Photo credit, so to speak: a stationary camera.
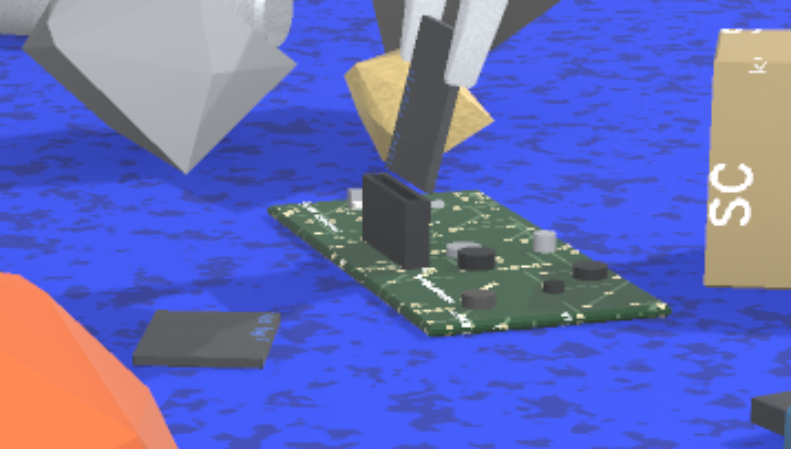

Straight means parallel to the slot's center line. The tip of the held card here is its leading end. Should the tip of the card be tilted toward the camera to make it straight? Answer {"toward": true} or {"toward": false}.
{"toward": false}

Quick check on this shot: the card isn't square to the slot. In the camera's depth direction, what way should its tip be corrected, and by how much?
Away from the camera, 5°

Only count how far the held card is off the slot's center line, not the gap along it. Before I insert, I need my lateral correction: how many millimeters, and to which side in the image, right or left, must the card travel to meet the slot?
2.6 mm, left

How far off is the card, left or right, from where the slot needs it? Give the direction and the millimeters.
2.6 mm right

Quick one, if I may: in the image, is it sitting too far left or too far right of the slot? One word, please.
right

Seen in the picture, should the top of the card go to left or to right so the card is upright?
left

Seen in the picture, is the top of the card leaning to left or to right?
right

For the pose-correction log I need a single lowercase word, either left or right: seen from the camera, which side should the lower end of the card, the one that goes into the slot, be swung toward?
right
